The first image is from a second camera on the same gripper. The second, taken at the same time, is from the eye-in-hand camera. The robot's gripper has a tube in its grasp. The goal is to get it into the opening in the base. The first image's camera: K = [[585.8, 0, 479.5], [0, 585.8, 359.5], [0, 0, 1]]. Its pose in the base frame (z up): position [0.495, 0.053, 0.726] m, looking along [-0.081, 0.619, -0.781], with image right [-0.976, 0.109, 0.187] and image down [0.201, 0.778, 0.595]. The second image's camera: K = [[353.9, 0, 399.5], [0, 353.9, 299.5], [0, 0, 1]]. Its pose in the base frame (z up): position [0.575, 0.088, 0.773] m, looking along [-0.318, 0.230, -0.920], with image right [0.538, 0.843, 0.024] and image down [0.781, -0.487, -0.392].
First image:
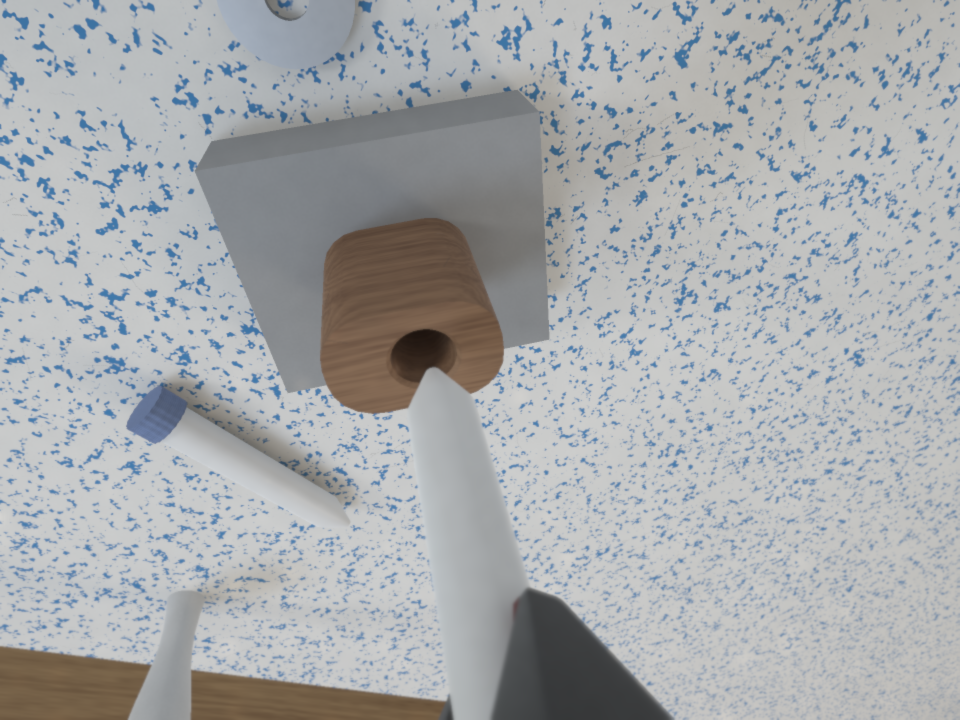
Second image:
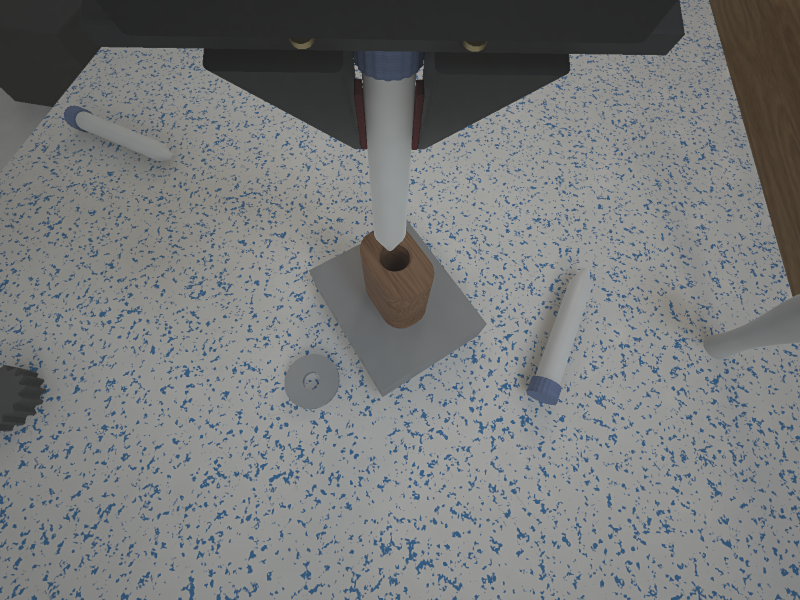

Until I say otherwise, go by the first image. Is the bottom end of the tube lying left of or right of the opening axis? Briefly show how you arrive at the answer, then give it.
Leading end at (433, 373), opening at (424, 359)
Gap along the axis ≈ 8.8 mm
Pushed straight in, it lands at (428, 351)
Its miss has a component of 5.5 px right
Scale that way ≈ 4.1 px/mm
Offset = 5.5 / 4.1 = 1.3 mm
Answer: right
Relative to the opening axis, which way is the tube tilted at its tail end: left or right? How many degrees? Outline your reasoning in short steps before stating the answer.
Leading end at (433, 373)
50 mm back along its center line: (475, 560)
If it were straight, that would be at (470, 559)
The difference has a component of 4.3 px right
At about 6.07 px/mm, that's 4.3 / 6.07 = 0.7 mm
Its tail end leans asin(0.7 / 50) = 1° that way, so its leading end points left
Answer: right, 1°
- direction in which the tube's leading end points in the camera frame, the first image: [-0.20, -0.60, 0.78]
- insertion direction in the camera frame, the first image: [-0.19, -0.60, 0.78]
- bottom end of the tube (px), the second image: (389, 247)
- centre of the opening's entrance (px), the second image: (394, 256)
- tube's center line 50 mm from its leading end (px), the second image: (389, 175)
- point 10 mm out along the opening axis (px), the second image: (394, 246)
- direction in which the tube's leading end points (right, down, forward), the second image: [-0.02, 0.41, 0.91]
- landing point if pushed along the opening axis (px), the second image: (389, 256)
